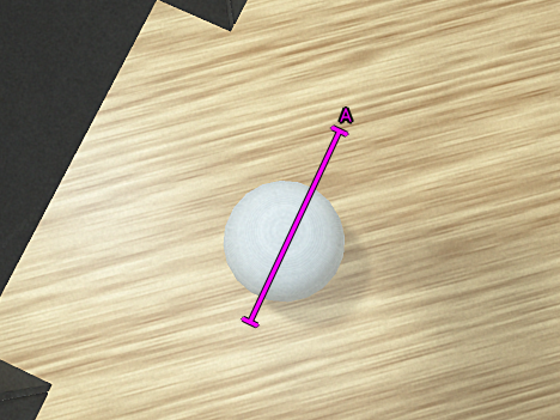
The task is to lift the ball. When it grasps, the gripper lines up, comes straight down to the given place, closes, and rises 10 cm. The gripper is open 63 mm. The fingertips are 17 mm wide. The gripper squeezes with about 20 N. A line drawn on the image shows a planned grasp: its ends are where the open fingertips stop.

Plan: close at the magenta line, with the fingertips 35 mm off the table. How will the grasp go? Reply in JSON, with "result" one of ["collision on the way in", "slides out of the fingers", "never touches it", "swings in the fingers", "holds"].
{"result": "slides out of the fingers"}
